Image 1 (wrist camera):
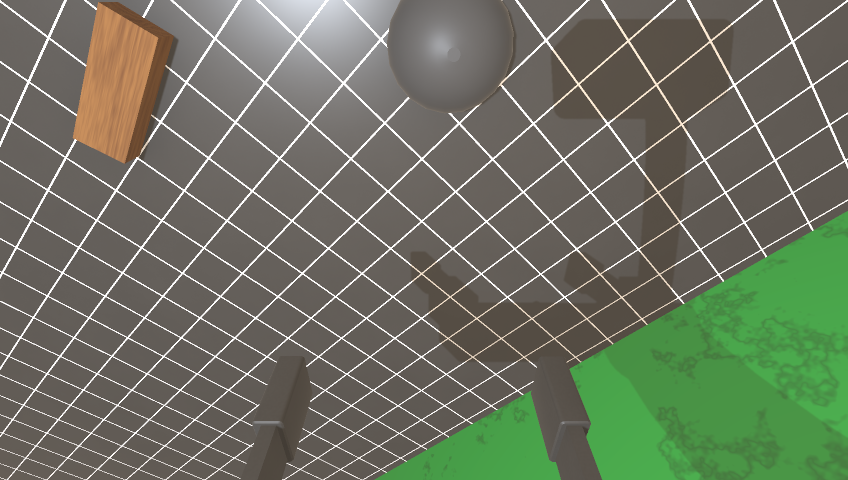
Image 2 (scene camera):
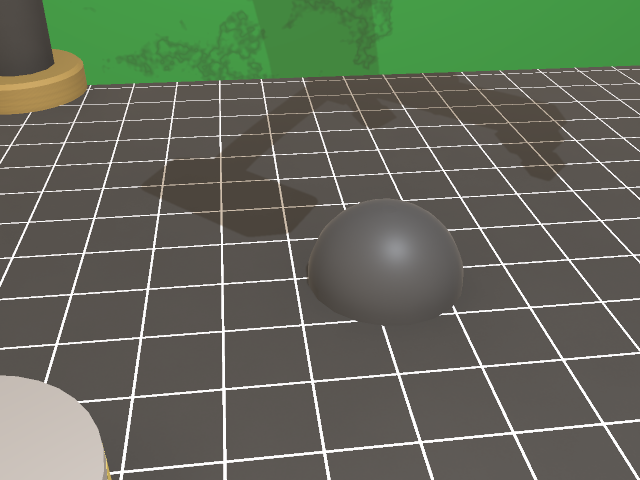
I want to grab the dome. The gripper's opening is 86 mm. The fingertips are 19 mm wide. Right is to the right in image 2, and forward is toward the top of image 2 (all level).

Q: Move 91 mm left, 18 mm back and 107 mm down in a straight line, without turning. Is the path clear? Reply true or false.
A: true
